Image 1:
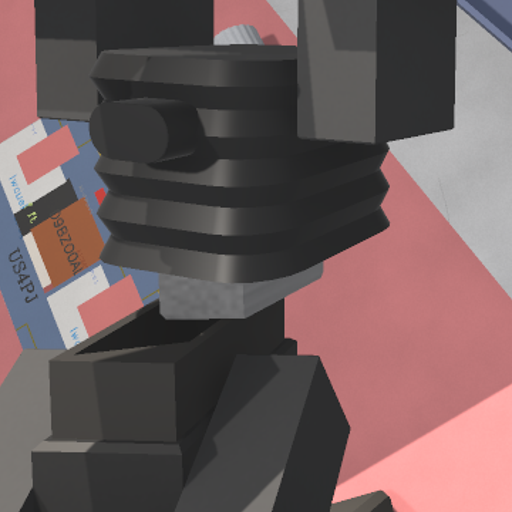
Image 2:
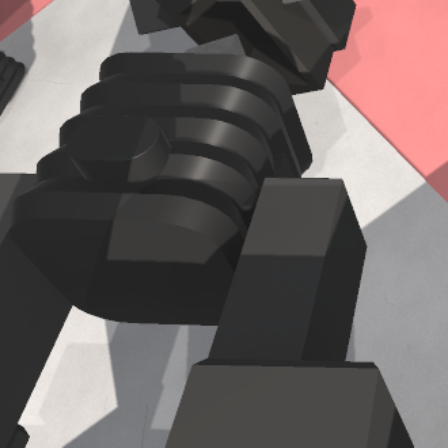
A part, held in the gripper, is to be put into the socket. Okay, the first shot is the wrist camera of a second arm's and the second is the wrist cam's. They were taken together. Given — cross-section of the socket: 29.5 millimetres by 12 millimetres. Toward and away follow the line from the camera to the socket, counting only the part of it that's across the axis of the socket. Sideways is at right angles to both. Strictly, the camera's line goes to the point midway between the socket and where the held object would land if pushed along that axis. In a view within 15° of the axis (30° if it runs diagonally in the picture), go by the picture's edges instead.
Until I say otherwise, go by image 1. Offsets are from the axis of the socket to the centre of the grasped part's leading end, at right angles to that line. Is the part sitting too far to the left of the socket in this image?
No

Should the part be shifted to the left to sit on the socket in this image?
Yes

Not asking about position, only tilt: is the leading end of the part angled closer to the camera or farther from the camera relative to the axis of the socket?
farther

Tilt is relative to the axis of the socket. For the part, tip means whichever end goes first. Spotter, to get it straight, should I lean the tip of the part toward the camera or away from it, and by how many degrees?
Toward the camera, 3°

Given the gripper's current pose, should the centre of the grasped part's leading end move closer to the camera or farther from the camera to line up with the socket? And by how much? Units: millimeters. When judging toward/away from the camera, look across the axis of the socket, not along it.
closer, 4.2 mm

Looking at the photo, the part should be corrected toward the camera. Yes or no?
Yes

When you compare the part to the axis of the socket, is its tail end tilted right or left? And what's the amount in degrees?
left, 1°

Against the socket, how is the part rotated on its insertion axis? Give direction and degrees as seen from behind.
Clockwise 16°

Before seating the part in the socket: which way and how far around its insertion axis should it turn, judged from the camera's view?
counterclockwise 16°
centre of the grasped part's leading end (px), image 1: (258, 292)
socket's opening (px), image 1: (184, 314)
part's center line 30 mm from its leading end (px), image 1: (253, 100)
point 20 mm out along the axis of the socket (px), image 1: (180, 178)
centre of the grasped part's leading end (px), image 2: (229, 80)
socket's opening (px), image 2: (240, 43)
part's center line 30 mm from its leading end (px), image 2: (162, 230)
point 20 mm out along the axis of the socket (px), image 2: (202, 140)
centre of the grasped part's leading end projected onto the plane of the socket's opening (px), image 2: (231, 77)
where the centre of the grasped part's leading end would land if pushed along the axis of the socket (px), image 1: (258, 297)
